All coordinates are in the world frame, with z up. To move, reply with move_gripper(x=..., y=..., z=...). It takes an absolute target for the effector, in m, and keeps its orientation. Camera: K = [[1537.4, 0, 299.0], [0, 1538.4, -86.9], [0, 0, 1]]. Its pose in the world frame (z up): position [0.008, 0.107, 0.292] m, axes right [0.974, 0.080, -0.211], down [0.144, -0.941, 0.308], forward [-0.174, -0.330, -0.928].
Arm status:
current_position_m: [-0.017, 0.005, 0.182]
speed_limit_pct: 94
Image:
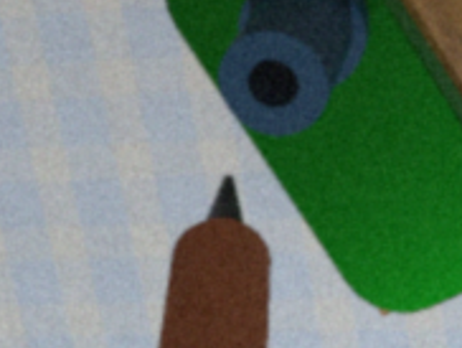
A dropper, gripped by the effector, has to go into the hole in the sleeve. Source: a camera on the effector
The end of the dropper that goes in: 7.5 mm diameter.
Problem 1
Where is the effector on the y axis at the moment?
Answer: 0.005 m
